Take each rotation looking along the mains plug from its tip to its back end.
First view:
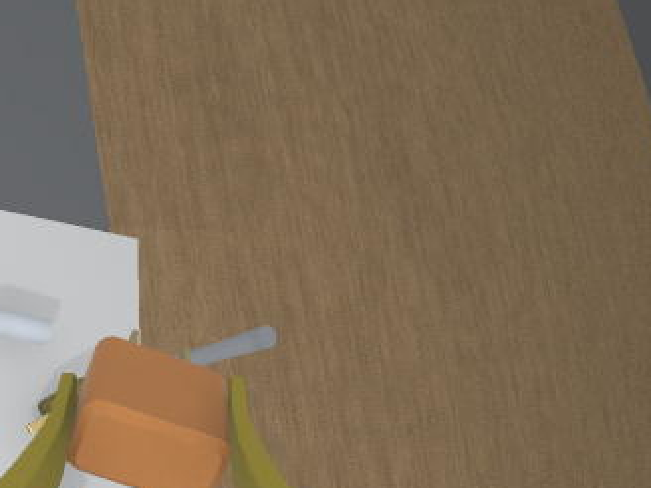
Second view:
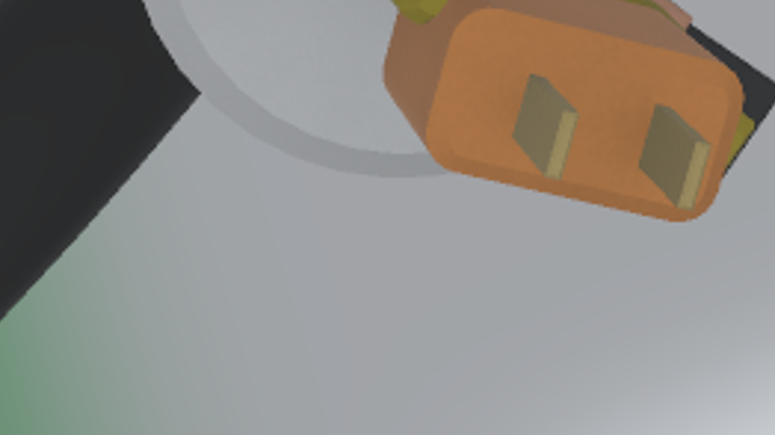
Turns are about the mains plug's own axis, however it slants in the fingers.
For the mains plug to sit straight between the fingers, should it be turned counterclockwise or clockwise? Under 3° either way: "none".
Clockwise
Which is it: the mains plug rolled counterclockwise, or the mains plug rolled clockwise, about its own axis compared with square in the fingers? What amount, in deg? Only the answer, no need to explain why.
Counterclockwise, 19.7°
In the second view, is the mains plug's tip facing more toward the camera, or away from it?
Toward
